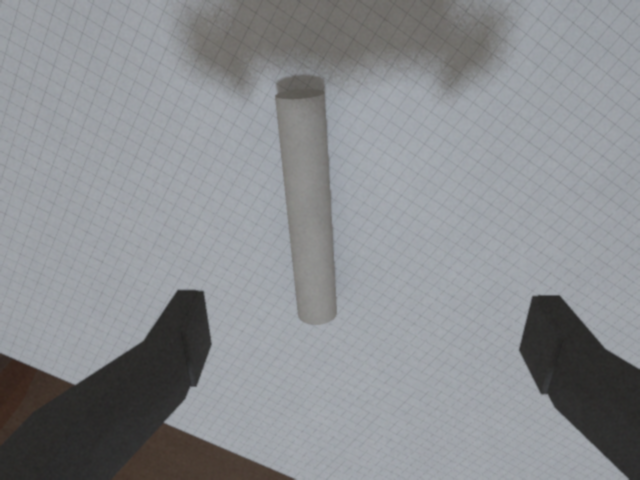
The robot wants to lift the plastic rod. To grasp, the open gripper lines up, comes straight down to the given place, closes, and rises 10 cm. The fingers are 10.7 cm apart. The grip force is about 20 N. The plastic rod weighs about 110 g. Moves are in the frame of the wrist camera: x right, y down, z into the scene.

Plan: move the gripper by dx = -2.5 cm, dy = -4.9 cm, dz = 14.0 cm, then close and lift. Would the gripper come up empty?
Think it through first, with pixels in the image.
Open fingertips: [221, 205] and [388, 207]
Their height above the table: 4.2 cm
Way in: clear.
Between the pads: nothing. They close 1.0 cm short of it.
Answer: Yes

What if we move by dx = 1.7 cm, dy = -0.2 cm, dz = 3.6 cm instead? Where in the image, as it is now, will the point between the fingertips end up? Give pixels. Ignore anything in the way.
[396, 301]

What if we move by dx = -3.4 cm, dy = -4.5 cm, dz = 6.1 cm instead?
[279, 202]
